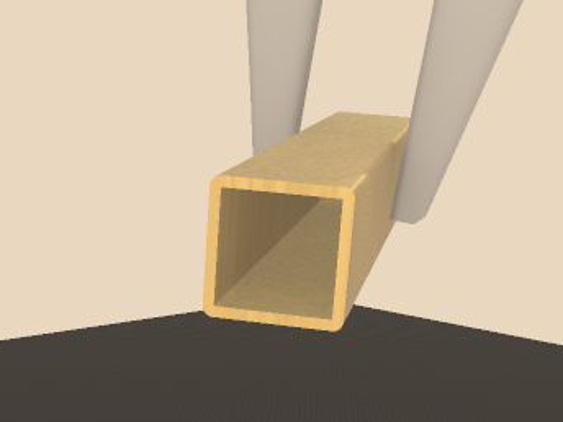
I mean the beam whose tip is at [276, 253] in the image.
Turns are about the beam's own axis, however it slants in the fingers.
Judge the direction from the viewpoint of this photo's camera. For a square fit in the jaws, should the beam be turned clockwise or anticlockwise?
clockwise
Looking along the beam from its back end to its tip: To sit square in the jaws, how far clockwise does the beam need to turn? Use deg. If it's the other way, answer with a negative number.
-5.6
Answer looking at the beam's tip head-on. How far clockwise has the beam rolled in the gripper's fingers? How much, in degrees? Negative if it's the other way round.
-5.6
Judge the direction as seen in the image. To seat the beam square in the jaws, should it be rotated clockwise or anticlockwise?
clockwise
